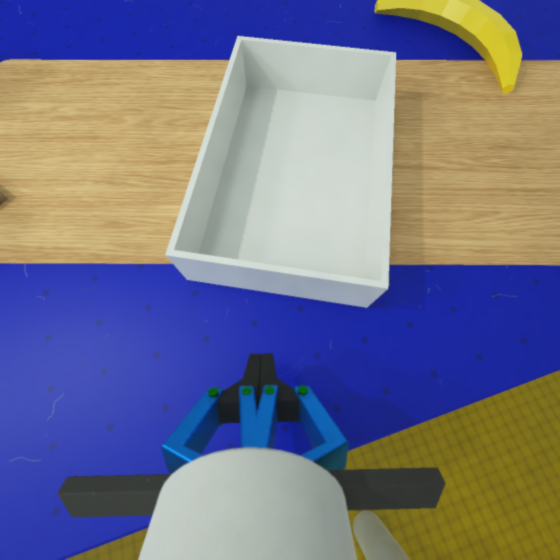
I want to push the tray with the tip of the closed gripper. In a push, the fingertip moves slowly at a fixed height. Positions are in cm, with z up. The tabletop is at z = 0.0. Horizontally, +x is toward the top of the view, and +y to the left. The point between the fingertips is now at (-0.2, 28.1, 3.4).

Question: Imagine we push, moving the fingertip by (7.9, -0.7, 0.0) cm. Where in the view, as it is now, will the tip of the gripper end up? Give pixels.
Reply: (275, 236)

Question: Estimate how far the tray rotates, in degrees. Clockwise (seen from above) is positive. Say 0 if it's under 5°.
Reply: 0

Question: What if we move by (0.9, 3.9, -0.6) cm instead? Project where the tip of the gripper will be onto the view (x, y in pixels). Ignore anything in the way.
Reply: (196, 347)

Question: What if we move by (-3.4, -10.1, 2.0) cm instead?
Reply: (481, 438)
